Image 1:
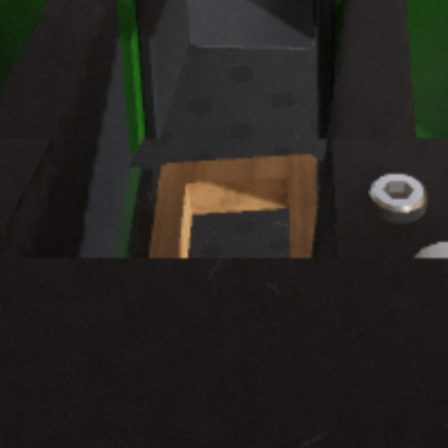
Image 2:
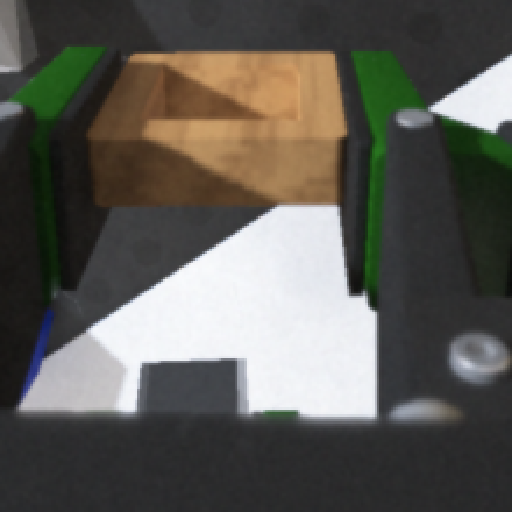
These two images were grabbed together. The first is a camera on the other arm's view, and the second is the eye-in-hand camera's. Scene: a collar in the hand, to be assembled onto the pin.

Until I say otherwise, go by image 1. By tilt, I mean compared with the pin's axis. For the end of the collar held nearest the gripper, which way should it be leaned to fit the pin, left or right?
left
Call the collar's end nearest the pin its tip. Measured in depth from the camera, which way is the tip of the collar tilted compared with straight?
Toward the camera
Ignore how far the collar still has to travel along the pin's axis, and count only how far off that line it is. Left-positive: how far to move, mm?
-6.9 mm
